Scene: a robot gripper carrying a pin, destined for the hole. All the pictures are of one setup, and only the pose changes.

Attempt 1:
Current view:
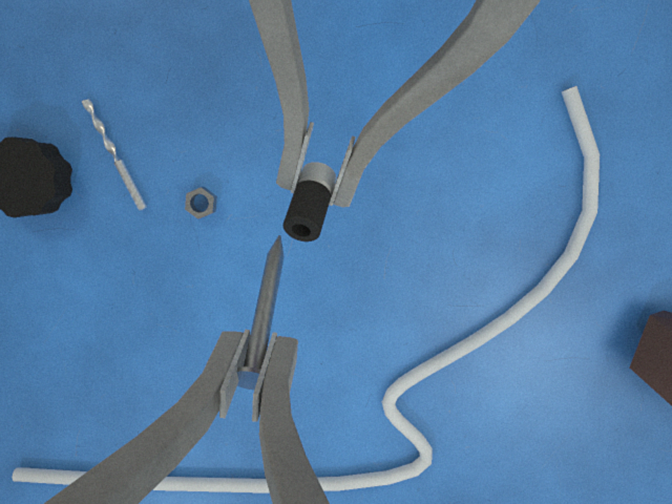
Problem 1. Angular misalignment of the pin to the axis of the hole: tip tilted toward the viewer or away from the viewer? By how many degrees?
2 degrees away
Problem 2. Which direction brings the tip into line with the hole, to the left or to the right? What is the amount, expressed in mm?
5.1 mm right
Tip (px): (279, 235)
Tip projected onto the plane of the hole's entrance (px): (290, 204)
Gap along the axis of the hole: 10.9 mm

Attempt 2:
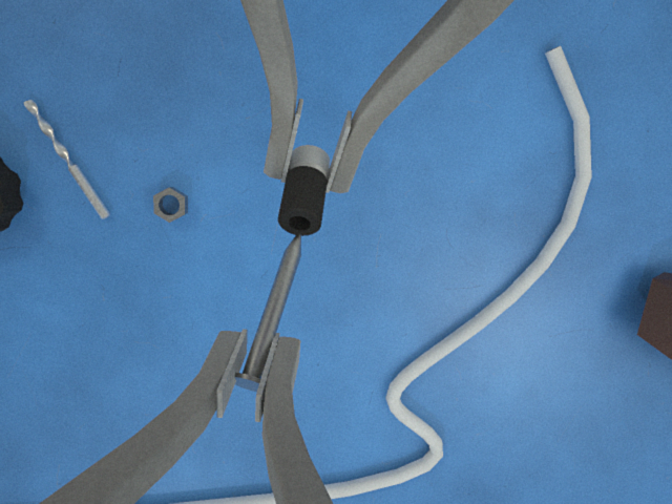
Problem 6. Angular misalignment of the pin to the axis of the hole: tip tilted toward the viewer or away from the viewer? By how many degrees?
8 degrees toward
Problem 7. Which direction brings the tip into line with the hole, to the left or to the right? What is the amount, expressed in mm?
0.6 mm left
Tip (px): (300, 231)
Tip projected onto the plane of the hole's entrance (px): (301, 226)
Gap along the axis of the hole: 1.6 mm

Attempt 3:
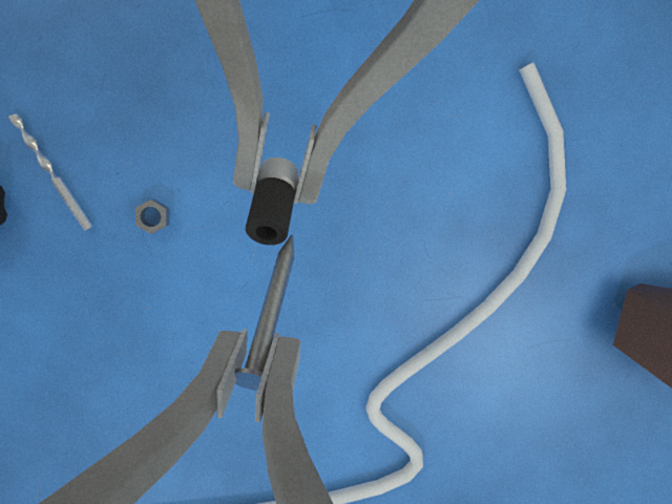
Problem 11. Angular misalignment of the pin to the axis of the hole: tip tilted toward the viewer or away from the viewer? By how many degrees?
2 degrees toward
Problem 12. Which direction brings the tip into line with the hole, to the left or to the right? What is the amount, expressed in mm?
6.6 mm left
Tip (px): (291, 235)
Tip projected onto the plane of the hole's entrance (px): (292, 234)
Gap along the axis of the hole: 0.2 mm

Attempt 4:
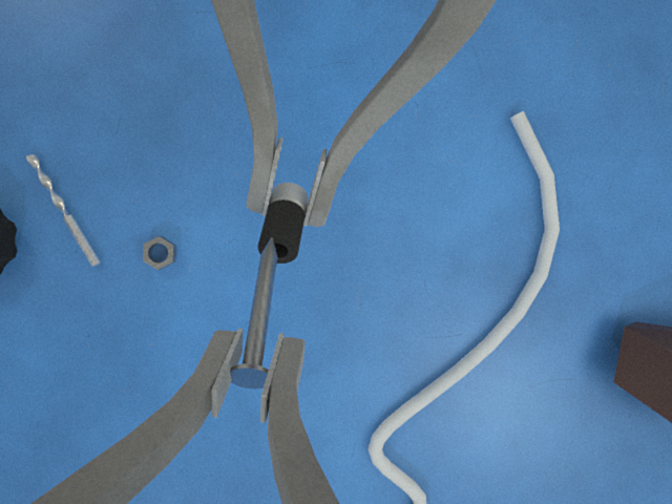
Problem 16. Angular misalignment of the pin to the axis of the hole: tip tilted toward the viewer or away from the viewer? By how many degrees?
4 degrees toward
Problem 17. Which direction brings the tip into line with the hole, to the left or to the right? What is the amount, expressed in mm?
2.3 mm right
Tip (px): (272, 238)
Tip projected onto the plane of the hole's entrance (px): (272, 236)
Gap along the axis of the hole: 0.8 mm

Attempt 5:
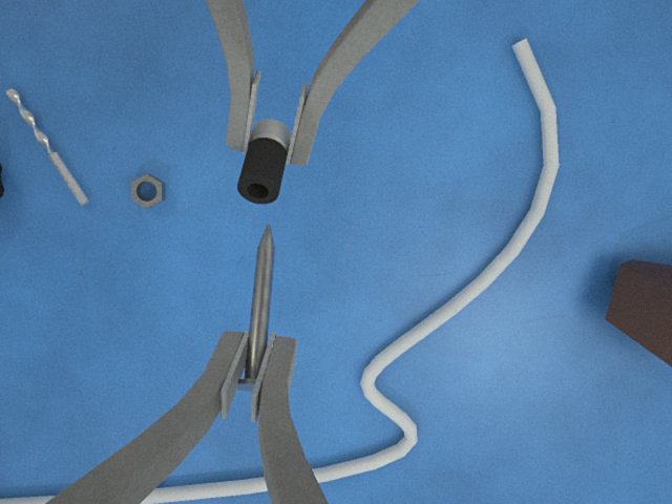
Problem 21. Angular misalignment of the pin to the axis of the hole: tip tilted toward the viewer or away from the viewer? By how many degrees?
11 degrees toward
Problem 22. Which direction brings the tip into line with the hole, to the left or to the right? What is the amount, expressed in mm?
4.6 mm left
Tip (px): (268, 224)
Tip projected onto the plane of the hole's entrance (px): (275, 191)
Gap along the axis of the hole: 11.3 mm

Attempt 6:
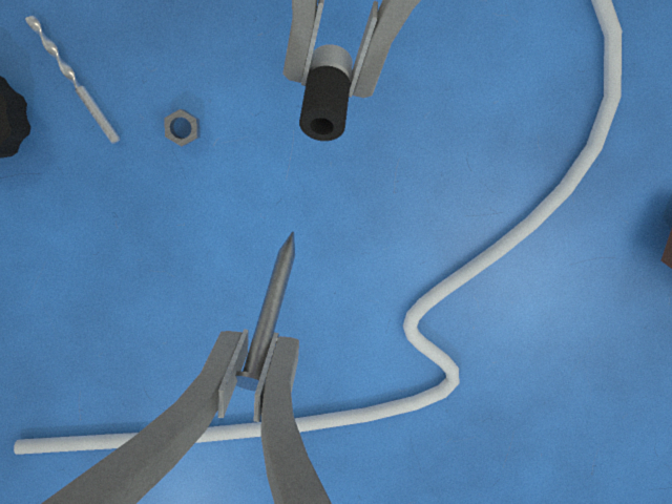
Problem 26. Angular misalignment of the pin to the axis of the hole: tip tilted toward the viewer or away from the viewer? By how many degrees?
0 degrees
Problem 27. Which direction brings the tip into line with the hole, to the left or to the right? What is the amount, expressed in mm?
3.1 mm right
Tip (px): (293, 232)
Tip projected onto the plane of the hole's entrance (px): (302, 176)
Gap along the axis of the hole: 18.1 mm
